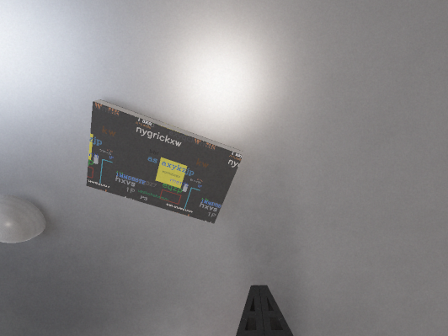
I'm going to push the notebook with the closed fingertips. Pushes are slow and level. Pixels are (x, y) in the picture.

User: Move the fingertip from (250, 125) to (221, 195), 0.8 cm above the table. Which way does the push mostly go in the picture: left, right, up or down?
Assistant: down

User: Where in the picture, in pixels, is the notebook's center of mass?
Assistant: (163, 168)

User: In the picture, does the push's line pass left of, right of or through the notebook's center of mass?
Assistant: Right of it

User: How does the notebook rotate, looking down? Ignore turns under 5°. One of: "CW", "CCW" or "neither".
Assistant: CW
